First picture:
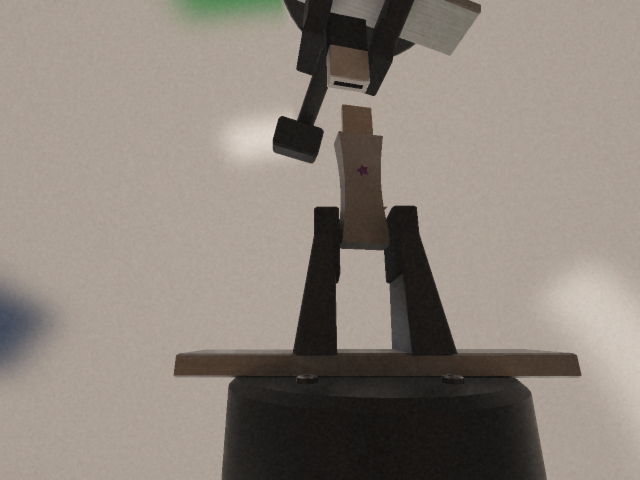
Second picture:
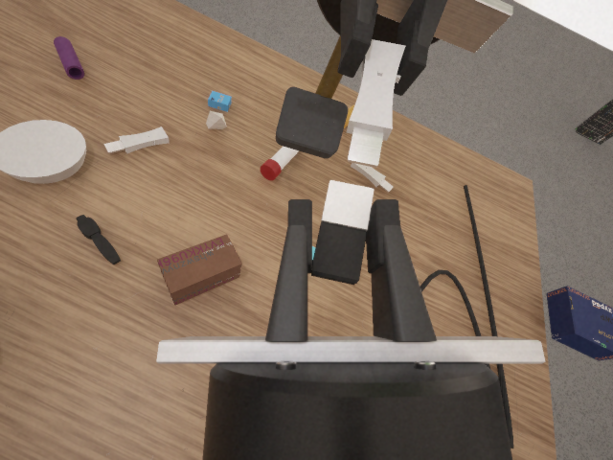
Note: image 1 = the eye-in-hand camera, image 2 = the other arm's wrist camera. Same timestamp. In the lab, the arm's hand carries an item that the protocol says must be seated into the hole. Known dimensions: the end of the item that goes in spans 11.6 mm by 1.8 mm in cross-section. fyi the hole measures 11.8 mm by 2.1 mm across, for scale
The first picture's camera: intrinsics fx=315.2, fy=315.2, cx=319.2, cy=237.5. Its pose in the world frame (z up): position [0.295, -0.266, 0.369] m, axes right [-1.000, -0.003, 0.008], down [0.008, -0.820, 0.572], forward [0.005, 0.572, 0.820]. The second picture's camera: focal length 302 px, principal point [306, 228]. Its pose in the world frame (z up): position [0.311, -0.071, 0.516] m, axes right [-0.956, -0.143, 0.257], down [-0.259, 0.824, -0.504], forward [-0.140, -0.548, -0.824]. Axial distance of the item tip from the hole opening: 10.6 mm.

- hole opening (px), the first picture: [348, 85]
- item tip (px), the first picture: [356, 107]
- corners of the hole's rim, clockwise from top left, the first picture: [334, 80], [363, 85], [361, 89], [333, 84]
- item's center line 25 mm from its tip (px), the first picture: [359, 164]
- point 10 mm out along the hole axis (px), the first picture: [349, 105]
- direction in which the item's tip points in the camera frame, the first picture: [-0.01, -0.95, 0.31]
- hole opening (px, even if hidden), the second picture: [350, 187]
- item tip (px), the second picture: [362, 163]
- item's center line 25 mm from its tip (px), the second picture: [372, 108]
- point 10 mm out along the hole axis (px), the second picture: [355, 163]
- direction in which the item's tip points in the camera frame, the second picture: [-0.22, 0.93, -0.29]
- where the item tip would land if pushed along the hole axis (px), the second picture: [357, 189]
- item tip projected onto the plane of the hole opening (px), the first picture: [354, 85]
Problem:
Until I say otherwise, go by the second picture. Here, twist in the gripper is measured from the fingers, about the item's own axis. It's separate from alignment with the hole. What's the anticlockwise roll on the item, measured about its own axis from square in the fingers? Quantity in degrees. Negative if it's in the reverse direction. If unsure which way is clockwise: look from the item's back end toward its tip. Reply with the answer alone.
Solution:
-12
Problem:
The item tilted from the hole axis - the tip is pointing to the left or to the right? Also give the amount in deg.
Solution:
0 deg
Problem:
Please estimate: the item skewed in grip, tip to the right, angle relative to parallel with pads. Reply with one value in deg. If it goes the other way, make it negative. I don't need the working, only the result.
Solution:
0
